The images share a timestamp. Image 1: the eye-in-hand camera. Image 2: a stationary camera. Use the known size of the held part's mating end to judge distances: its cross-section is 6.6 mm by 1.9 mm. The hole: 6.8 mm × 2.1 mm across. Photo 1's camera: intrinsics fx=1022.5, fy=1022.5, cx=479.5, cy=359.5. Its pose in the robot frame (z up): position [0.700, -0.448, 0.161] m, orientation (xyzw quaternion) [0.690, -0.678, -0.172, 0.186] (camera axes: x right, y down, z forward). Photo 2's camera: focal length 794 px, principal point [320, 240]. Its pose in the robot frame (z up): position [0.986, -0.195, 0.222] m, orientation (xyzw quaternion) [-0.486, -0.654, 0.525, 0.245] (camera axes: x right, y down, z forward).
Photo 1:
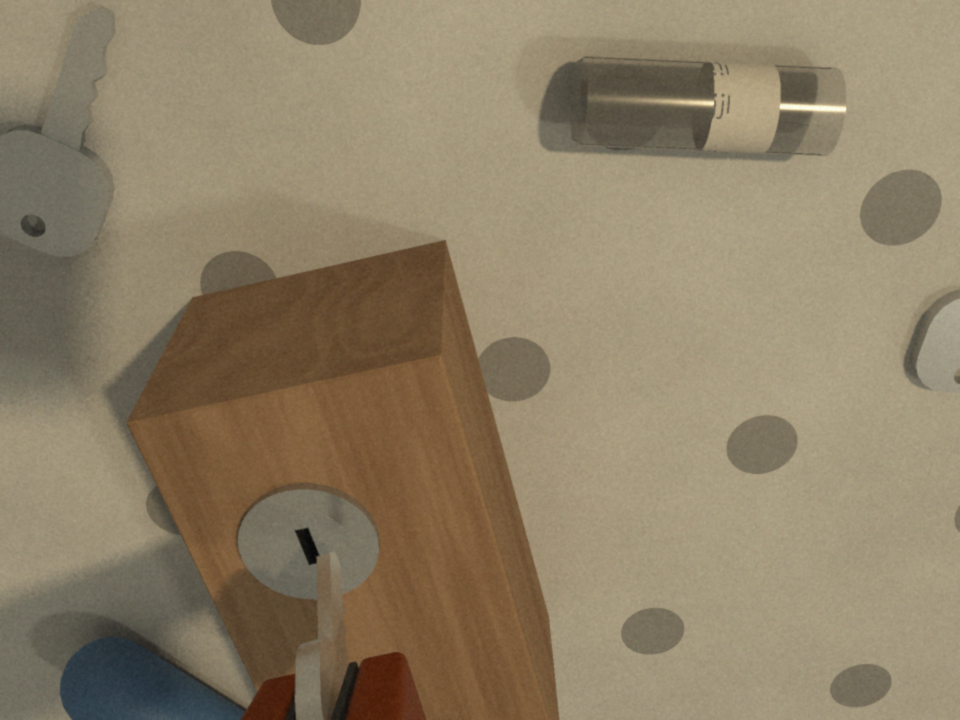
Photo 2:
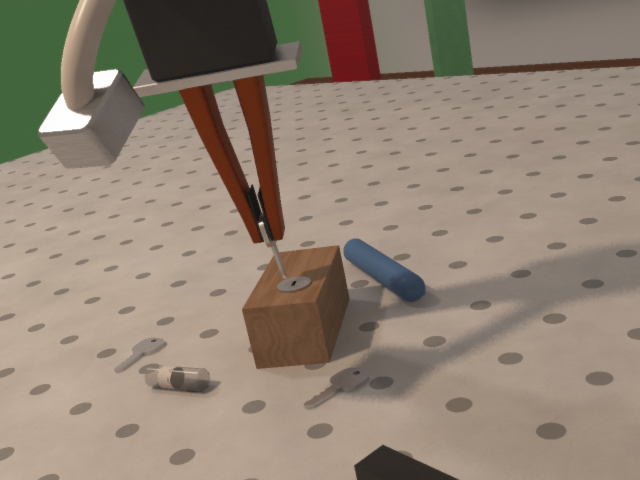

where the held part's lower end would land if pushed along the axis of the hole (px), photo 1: [334, 538]
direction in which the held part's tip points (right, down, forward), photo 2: [0.32, 0.90, 0.28]
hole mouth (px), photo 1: [308, 546]
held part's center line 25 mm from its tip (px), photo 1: [335, 688]
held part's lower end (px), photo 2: [285, 277]
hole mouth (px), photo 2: [293, 283]
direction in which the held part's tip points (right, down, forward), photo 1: [-0.15, -0.47, 0.87]
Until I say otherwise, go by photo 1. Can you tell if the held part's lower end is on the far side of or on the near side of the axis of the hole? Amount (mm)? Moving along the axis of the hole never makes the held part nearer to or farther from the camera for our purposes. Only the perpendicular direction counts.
near side, 2.2 mm
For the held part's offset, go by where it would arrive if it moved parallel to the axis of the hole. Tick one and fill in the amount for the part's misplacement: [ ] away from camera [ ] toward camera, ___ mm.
Toward camera, 2.2 mm
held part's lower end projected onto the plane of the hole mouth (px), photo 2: [287, 284]
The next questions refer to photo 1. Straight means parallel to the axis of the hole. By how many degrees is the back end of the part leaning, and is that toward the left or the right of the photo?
7°, toward the right.
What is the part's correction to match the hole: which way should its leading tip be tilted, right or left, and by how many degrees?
Right, 7 degrees
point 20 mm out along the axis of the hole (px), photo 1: [288, 645]
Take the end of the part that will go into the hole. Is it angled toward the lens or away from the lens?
Away from the lens
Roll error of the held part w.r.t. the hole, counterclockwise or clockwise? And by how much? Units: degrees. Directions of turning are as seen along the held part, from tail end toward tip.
counterclockwise, 2°
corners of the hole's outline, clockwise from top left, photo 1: [294, 530], [308, 527], [322, 562], [308, 564]
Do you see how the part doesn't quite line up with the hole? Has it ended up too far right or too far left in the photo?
It's ended up too far right.
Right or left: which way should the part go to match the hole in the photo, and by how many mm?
Left, 3.5 mm
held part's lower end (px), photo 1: [330, 558]
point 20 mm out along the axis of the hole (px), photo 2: [287, 253]
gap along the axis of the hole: 4.4 mm
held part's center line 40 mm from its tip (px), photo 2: [263, 217]
